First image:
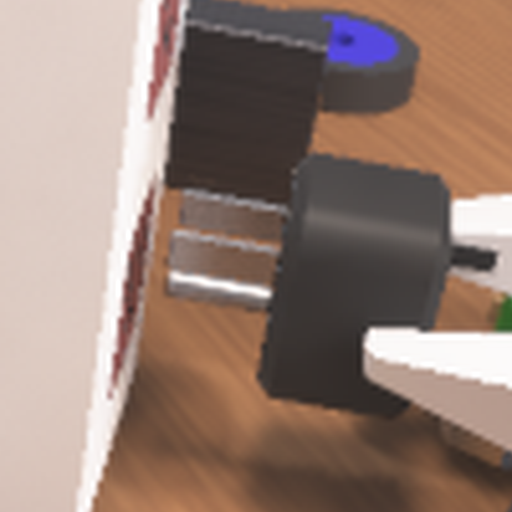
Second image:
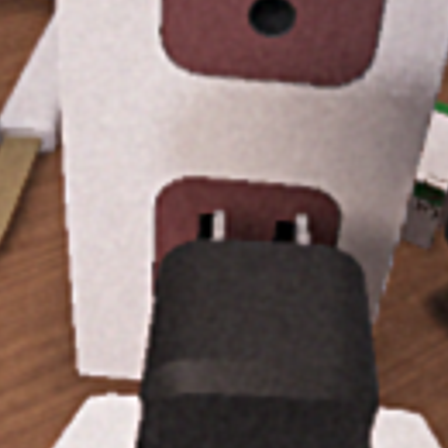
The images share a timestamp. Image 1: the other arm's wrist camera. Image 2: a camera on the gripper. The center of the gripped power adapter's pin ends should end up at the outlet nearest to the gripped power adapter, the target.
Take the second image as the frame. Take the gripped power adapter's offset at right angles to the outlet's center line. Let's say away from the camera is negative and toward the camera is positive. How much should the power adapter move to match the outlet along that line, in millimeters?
-6.2 mm

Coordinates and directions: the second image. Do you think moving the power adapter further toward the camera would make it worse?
Yes

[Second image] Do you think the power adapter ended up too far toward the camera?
Yes

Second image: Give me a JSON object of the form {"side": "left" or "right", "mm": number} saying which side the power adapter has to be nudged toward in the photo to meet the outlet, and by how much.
{"side": "left", "mm": 2.5}
